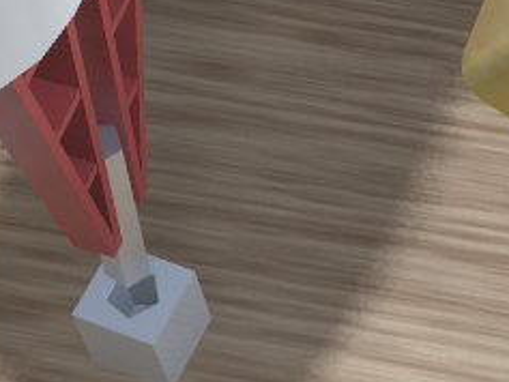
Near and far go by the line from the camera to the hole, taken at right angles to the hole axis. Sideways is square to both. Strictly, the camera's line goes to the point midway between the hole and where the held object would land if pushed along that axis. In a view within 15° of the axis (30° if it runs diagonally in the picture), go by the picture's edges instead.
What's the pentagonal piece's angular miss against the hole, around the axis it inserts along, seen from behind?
6 degrees counterclockwise
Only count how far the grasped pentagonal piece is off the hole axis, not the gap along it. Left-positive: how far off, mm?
-1.0 mm
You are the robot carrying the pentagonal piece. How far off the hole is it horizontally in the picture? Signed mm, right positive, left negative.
+1.0 mm
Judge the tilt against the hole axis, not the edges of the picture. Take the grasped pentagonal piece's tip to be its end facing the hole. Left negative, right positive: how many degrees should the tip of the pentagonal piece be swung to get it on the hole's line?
4°
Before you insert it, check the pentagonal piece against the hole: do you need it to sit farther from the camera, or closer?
Closer
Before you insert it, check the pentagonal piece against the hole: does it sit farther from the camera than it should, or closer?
Farther
